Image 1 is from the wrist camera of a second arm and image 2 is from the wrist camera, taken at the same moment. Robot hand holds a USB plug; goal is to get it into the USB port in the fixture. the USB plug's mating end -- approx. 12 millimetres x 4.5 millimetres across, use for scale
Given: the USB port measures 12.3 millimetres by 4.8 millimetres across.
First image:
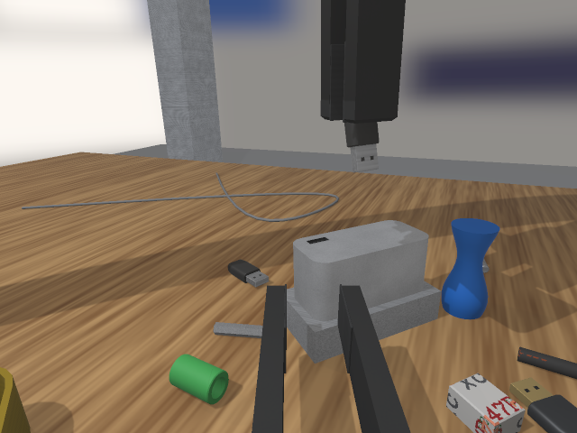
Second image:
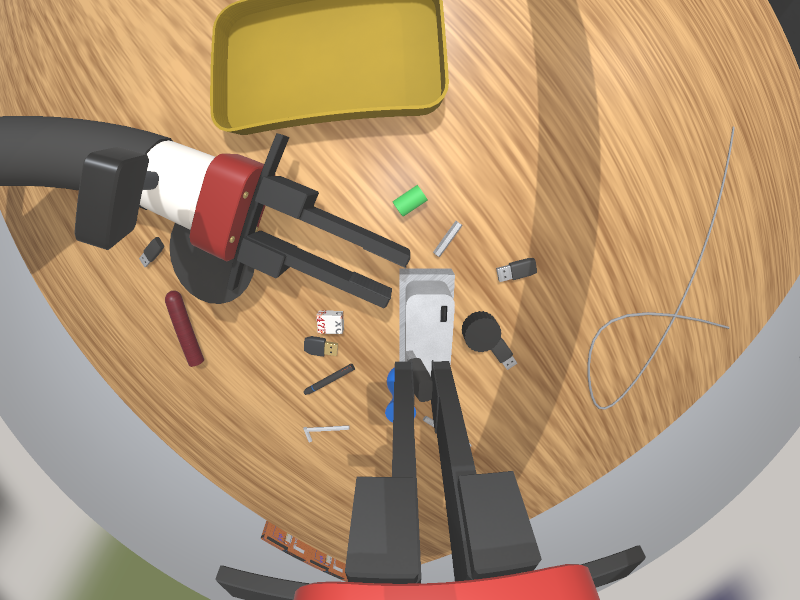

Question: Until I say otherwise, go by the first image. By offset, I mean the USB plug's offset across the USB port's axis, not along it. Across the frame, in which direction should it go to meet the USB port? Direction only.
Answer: left
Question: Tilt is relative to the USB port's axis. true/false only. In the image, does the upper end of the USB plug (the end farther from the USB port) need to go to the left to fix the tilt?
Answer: false
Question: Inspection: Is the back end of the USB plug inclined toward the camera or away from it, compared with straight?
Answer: The back end is inclined 10° away from the camera.
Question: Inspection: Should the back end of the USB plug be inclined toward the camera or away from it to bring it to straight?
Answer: The back end should be inclined 10° toward the camera.
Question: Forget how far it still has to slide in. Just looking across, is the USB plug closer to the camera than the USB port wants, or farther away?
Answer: closer
